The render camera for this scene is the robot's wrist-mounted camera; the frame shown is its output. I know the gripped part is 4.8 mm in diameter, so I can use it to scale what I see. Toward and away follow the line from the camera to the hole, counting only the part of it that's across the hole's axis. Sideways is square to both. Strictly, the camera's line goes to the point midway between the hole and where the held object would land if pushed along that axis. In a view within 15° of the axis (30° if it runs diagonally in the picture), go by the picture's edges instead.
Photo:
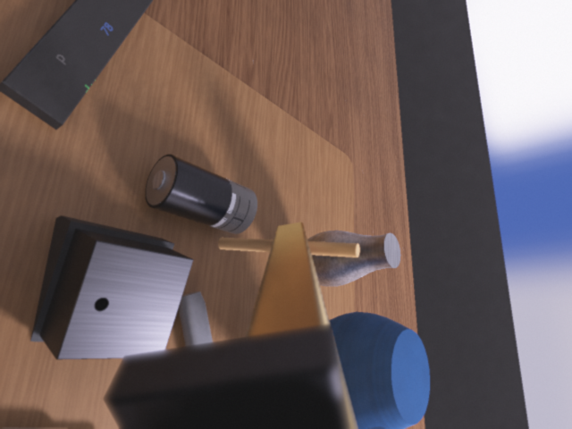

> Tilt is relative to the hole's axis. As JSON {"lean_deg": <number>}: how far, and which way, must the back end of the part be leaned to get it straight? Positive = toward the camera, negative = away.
{"lean_deg": 12}
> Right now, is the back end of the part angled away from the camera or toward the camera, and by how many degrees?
Away from the camera, 12 degrees
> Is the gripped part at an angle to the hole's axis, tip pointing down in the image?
Yes
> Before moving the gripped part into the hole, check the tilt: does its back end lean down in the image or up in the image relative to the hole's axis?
Up
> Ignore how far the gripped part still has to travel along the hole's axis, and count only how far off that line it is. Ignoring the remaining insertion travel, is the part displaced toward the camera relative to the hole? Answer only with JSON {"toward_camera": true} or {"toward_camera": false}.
{"toward_camera": false}
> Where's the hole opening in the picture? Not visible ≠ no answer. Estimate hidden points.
(101, 304)
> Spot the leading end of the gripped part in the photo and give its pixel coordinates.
(221, 243)
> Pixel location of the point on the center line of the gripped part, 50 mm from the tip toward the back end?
(340, 249)
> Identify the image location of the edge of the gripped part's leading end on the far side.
(224, 246)
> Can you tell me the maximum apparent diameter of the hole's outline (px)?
16 px
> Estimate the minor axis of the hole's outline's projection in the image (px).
13 px
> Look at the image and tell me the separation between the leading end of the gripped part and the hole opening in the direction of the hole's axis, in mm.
7.2 mm
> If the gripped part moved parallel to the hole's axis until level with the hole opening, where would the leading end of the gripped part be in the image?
(211, 239)
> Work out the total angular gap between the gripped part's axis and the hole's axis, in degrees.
21°
